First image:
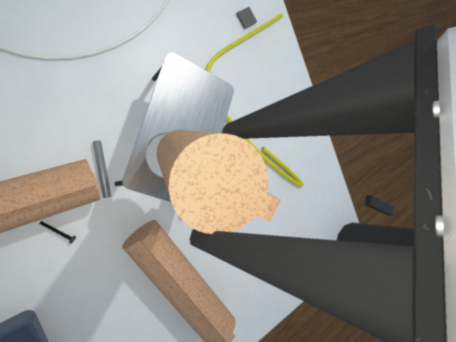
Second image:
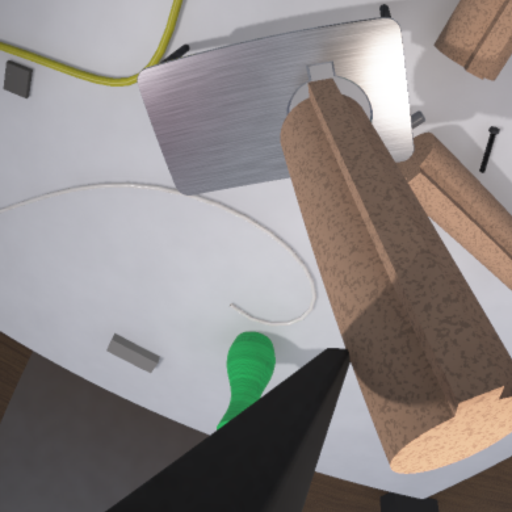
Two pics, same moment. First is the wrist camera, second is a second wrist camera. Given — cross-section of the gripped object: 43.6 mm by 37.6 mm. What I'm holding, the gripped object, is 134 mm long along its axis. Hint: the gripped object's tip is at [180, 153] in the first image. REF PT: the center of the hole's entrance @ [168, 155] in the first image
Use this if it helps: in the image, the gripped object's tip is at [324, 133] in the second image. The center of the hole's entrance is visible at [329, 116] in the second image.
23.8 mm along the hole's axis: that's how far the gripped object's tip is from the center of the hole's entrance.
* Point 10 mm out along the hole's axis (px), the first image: [172, 154]
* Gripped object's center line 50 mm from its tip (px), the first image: [189, 160]
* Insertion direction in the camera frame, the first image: [-0.50, 0.07, 0.86]
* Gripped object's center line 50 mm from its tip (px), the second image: [358, 208]
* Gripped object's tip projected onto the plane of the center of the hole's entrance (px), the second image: [328, 111]
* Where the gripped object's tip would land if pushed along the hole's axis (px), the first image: [171, 156]
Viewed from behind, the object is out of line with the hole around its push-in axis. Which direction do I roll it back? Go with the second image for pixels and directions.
Counterclockwise
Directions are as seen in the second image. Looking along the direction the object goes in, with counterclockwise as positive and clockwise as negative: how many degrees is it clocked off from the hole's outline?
-6°
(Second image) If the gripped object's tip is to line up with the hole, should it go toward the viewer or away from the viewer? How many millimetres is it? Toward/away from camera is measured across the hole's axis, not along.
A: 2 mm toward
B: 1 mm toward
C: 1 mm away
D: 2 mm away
D
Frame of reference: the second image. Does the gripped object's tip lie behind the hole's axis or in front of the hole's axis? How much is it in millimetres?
In front, 2 mm
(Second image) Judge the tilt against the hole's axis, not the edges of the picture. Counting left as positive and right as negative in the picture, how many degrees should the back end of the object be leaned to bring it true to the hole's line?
18°
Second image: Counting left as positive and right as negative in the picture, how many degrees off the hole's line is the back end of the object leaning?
-18°
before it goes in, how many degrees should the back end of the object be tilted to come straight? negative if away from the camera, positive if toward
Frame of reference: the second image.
+4°
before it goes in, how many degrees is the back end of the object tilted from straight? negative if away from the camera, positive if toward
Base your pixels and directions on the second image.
-4°
